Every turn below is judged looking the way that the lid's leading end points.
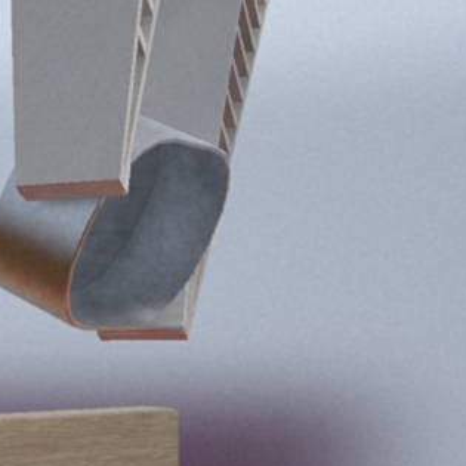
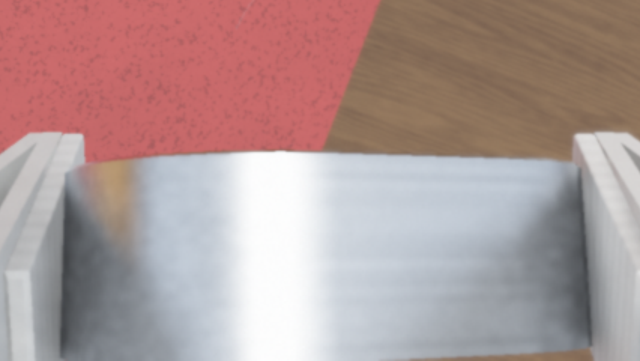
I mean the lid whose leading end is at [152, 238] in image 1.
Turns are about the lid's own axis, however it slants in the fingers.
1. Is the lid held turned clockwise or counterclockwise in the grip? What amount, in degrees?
clockwise, 28°
